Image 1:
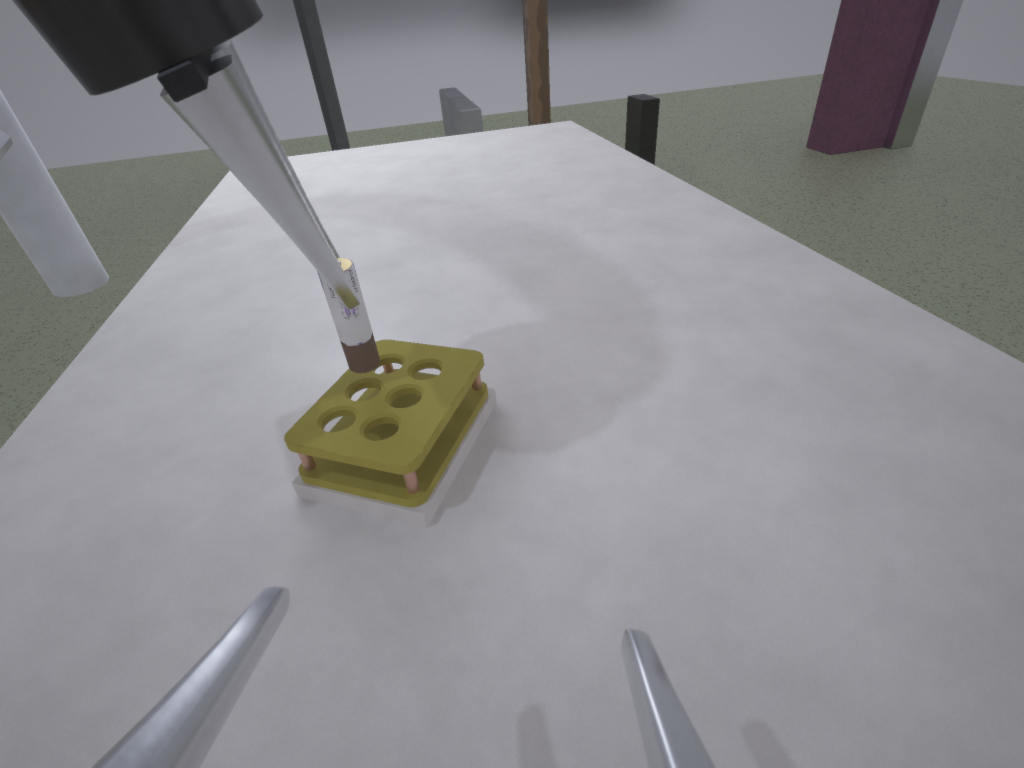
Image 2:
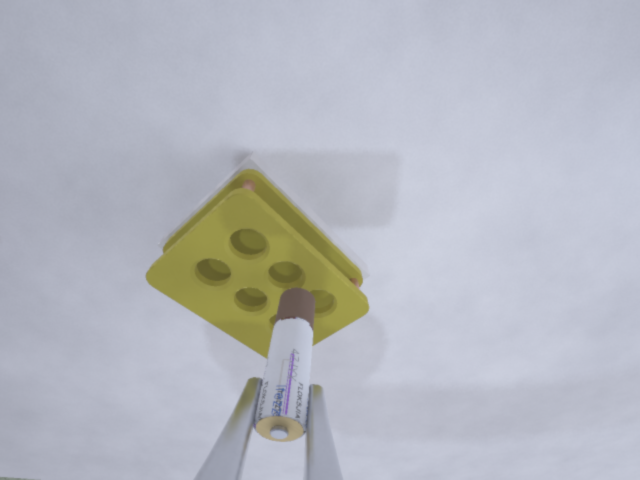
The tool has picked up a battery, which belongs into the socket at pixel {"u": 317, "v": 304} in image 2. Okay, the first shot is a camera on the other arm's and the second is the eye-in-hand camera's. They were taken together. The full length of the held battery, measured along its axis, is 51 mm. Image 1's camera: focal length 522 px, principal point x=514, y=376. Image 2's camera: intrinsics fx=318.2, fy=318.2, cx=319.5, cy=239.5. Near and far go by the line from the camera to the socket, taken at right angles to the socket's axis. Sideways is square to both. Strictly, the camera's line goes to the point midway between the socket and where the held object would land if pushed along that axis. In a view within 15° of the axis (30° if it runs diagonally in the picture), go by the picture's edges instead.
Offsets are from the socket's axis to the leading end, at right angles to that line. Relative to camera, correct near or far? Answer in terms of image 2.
Far

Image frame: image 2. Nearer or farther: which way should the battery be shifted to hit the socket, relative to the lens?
Farther

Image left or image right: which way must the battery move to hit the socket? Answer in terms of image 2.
Image right

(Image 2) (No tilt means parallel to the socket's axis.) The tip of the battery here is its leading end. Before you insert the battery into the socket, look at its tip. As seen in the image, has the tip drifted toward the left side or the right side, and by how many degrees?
The right side, 4 degrees

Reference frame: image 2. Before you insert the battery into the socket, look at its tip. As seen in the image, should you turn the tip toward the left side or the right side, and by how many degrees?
The left side, 4 degrees

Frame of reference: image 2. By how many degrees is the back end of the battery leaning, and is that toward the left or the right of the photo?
4°, toward the left.
